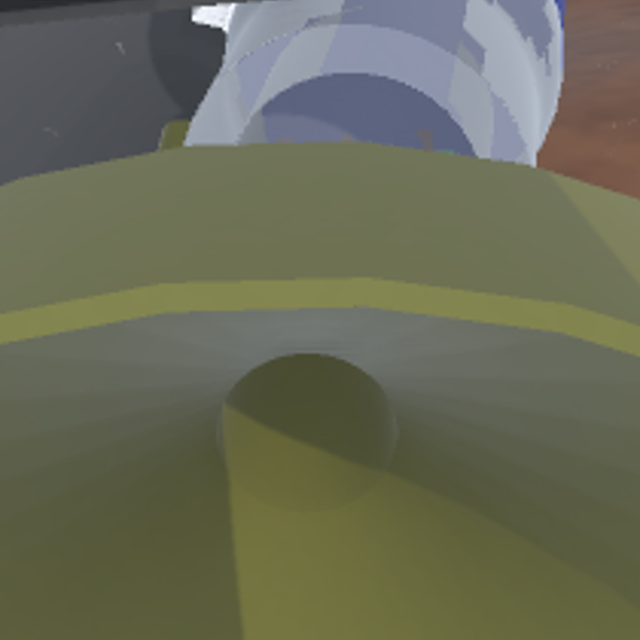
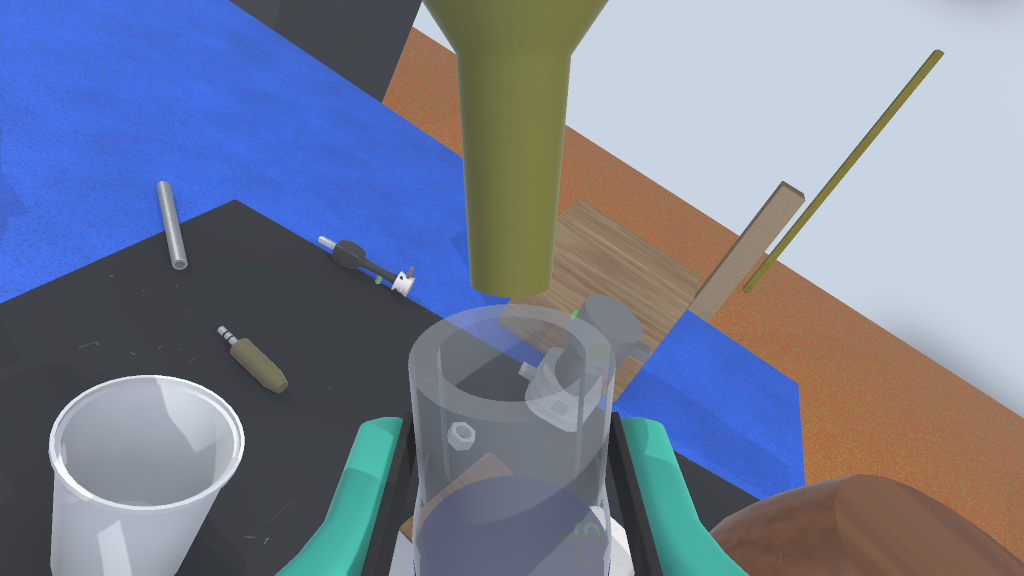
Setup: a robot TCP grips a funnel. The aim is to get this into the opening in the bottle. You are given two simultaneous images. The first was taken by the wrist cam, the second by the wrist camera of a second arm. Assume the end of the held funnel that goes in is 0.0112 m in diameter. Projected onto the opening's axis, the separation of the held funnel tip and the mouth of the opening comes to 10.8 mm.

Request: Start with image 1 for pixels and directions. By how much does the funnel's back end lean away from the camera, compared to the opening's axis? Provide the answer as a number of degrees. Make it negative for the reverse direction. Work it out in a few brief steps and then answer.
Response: Tip at (308, 257)
30 mm back along its center line: (306, 496)
If it were straight, that would be at (230, 495)
The difference has a component of 18.6 px nearer to the camera
At about 17.24 px/mm, that's 18.6 / 17.24 = 1.1 mm
Its back end leans asin(1.1 / 30) = 2° that way, so its tip points further from the camera
Answer: -2
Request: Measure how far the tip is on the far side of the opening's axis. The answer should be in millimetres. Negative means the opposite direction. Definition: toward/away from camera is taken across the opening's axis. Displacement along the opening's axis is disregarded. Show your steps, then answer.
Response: Image 1: tip at (308, 257), opening at (354, 196)
Image 2: tip at (510, 282), opening at (511, 354)
Let g be the gap along the axis, d the offset away from image 1's camera, and s the offset to the right in image 1
s ≈ -1.8 mm
In image 1 it looks 4.6 mm out along the axis: 0.38 g + 0.92 d + 0.02 s = 4.6
In image 2 it looks 7.9 mm out along the axis: 0.83 g - 0.21 d + 0.52 s = 7.9
Solving: g = 10.8 mm, d = 0.6 mm
Answer: 0.6
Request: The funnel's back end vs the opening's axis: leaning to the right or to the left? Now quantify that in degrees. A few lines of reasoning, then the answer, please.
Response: Tip at (308, 257)
30 mm back along its center line: (306, 496)
If it were straight, that would be at (230, 495)
The difference has a component of 73.3 px to the right
At about 20.05 px/mm, that's 73.3 / 20.05 = 3.7 mm
Its back end leans asin(3.7 / 30) = 7° that way, so its tip points to the left
Answer: right, 7°
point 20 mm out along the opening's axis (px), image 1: (319, 318)
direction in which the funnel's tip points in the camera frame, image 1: [-0.01, -0.37, 0.93]
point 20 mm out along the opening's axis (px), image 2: (511, 198)
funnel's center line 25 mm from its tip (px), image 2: (513, 39)
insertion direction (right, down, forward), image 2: [0.00, 0.88, 0.47]
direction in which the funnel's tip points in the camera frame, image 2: [-0.01, 0.94, 0.35]
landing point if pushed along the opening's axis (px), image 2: (510, 363)
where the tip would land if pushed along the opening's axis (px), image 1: (328, 195)
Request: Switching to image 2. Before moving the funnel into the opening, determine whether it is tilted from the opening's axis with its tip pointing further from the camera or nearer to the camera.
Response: nearer
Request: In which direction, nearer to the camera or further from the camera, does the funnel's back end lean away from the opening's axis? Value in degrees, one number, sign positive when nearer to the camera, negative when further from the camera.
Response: -7
